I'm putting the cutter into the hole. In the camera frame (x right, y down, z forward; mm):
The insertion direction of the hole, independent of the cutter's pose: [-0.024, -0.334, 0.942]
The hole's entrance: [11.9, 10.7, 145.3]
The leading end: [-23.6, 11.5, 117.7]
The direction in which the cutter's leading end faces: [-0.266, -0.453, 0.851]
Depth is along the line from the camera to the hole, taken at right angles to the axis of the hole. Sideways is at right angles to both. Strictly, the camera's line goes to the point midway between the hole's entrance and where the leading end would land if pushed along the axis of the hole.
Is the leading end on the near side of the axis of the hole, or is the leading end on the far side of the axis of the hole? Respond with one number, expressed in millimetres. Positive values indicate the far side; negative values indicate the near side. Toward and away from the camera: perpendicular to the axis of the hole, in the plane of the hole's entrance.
-6.5
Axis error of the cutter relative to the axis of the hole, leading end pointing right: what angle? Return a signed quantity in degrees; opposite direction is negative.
-15
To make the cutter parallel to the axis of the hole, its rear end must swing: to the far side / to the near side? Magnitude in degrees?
near side, 8 degrees
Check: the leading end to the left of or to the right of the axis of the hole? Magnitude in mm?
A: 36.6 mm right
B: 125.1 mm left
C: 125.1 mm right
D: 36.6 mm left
D
